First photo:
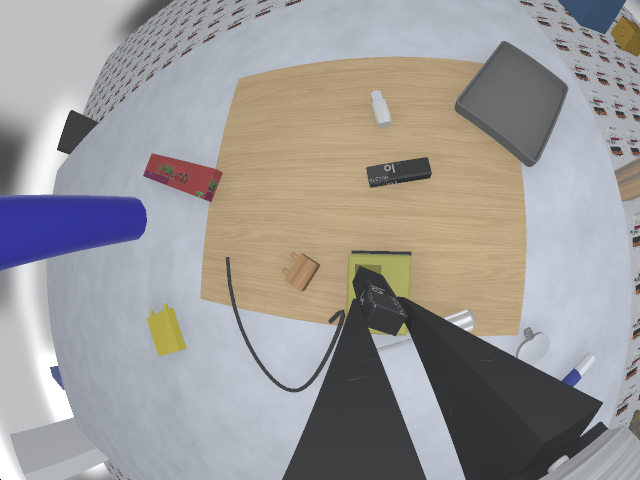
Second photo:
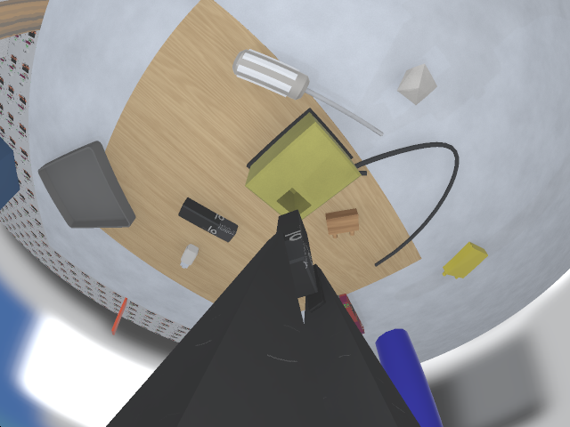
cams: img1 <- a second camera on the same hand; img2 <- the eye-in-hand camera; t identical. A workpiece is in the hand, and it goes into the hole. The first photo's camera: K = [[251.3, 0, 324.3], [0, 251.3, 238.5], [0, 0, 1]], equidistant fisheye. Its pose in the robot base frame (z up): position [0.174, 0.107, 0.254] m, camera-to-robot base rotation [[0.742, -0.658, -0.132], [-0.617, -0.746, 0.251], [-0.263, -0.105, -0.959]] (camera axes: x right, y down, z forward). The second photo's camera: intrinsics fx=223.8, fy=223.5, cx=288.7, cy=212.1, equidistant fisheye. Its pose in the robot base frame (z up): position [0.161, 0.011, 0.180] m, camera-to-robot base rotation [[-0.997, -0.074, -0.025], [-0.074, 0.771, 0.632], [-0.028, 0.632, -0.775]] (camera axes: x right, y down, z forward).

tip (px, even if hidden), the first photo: (367, 278)
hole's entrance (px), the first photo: (367, 274)
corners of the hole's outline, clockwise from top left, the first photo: (355, 264), (381, 265), (380, 285), (354, 283)
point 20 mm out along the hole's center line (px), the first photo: (365, 277)
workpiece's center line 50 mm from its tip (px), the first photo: (380, 308)
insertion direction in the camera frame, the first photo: [0.27, 0.03, 0.96]
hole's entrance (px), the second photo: (294, 203)
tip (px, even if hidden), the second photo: (293, 224)
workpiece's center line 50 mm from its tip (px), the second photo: (294, 262)
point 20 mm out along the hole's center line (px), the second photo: (295, 219)
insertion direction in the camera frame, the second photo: [-0.03, -0.59, 0.81]
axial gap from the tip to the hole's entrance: 28 mm
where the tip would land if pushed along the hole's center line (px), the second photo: (291, 201)
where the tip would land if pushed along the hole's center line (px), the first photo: (370, 274)
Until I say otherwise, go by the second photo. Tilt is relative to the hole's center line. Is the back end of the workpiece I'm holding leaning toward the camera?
Yes.
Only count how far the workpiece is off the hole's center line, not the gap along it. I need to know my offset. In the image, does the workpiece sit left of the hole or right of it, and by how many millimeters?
Left of it, 2 mm
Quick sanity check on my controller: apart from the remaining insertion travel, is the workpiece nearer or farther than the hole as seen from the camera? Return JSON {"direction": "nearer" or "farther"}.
{"direction": "nearer"}
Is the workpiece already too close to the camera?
Yes
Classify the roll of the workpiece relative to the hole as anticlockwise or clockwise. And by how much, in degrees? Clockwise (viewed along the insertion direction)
clockwise, 23 deg
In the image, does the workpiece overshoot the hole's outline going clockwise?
Yes.
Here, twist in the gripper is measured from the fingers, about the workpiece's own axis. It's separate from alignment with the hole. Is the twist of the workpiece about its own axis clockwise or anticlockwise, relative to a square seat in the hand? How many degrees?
clockwise, 23 deg
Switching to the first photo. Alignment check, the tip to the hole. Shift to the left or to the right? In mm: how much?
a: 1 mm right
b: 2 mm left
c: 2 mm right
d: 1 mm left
b
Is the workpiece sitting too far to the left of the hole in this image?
No
